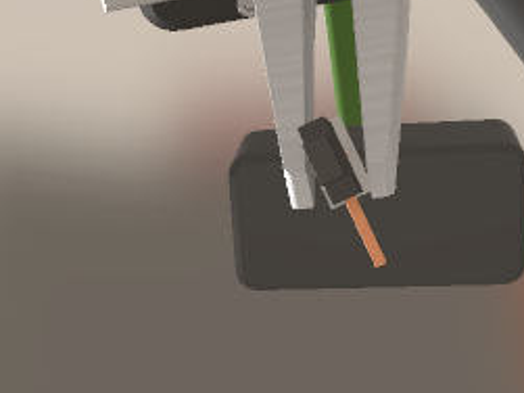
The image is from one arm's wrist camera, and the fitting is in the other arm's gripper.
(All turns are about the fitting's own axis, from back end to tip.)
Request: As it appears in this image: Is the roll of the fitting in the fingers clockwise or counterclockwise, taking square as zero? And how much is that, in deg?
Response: counterclockwise, 17°
